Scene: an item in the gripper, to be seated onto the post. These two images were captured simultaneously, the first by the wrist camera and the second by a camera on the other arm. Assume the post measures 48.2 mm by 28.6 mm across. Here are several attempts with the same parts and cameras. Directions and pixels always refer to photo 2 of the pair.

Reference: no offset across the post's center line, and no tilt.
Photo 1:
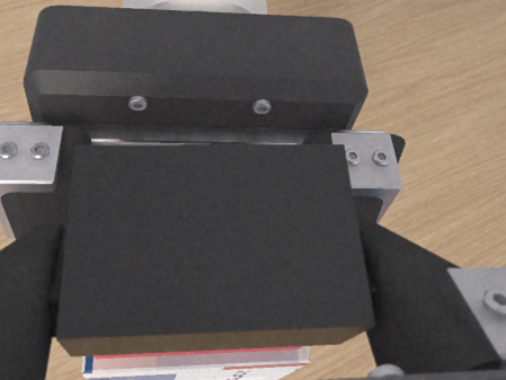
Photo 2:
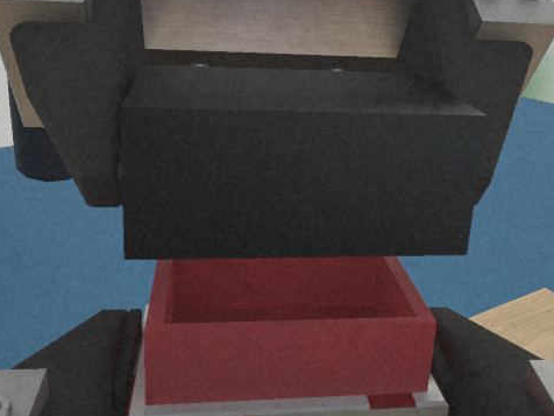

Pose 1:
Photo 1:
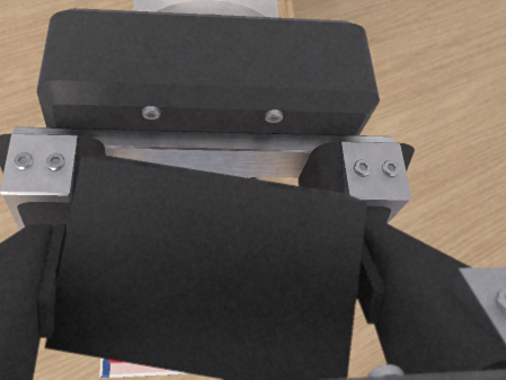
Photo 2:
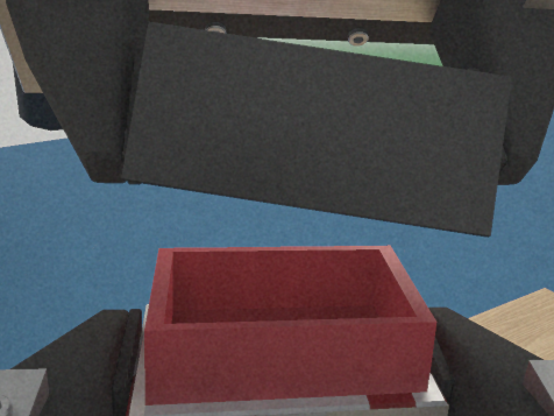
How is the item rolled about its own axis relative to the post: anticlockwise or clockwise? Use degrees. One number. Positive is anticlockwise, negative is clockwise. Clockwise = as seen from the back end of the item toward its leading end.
-10
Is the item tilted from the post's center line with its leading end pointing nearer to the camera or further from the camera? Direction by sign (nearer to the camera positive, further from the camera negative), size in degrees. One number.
20
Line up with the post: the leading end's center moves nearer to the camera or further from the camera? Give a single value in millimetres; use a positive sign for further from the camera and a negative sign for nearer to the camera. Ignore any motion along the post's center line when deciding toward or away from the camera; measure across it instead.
5.3
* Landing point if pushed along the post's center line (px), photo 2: (299,297)
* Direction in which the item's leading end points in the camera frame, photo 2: [-0.15, 0.99, -0.07]
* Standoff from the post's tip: 17.9 mm

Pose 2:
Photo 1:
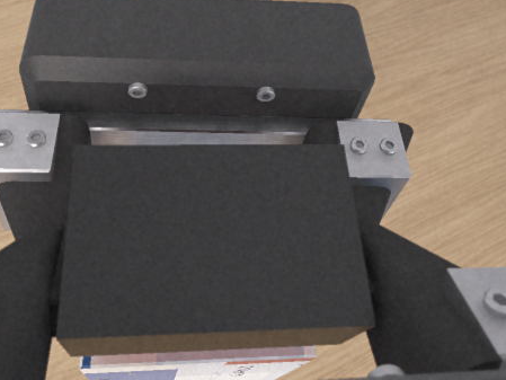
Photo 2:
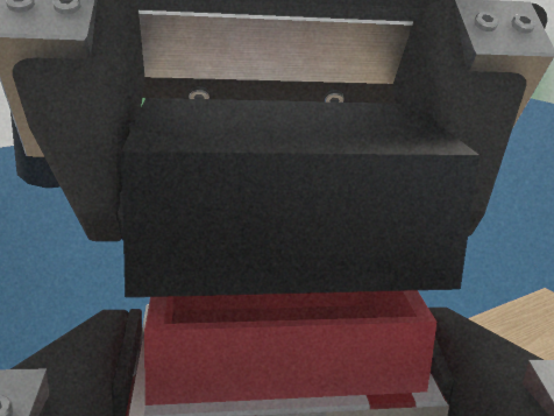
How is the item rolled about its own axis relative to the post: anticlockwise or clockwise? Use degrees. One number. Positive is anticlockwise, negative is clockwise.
0
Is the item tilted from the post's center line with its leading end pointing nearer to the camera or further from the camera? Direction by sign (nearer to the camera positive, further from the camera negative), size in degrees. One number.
0
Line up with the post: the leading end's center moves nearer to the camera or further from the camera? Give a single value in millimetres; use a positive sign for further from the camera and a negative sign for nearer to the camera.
-0.4
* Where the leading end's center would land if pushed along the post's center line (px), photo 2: (285,280)
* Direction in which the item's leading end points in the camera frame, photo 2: [-0.05, 0.96, 0.27]
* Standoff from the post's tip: 7.0 mm

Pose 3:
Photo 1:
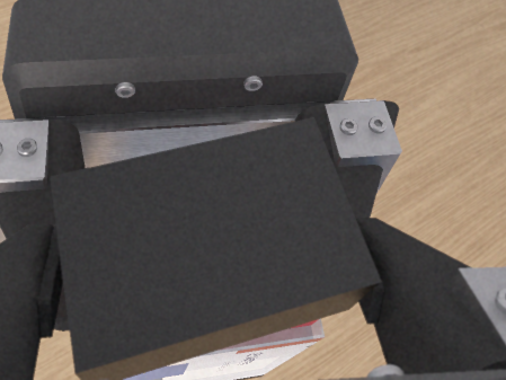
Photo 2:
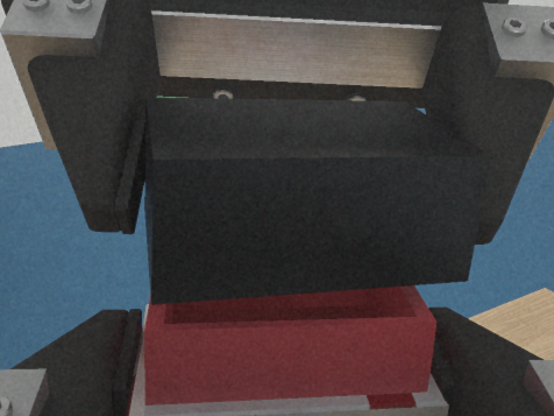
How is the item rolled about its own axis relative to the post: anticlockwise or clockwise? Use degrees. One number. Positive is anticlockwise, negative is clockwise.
7
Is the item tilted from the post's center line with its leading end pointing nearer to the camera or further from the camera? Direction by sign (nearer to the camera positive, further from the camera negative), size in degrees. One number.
-1
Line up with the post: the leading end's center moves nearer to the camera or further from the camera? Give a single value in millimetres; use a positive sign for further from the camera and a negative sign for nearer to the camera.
-2.1
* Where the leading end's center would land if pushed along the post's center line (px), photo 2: (292,276)
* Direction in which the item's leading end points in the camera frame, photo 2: [-0.09, 0.95, 0.29]
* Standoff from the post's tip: 6.7 mm

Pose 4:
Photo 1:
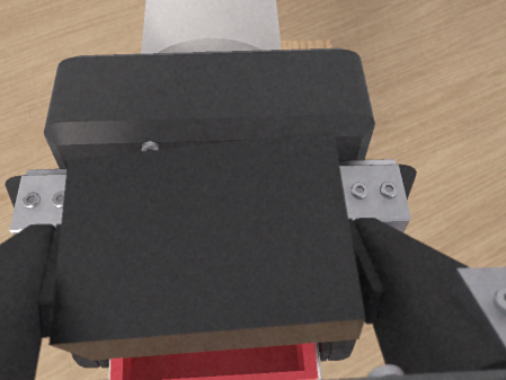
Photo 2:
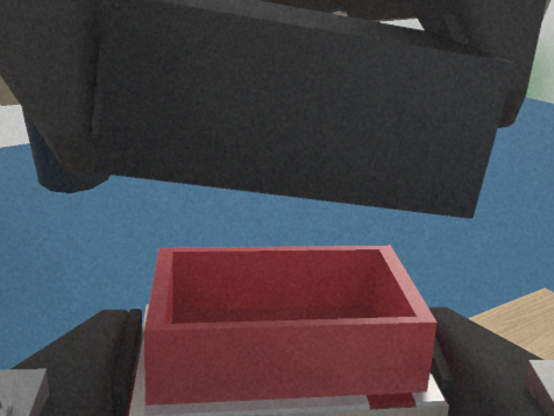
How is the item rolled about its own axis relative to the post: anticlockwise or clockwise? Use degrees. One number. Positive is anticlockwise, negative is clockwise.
0
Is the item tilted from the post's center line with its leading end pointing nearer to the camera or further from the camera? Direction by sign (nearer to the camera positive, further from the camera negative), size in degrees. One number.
1
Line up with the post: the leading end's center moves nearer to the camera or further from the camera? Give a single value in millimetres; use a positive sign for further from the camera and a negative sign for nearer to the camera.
6.8
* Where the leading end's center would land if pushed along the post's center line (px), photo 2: (274,300)
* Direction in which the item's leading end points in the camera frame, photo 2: [-0.18, 0.95, 0.25]
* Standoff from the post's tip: 26.1 mm
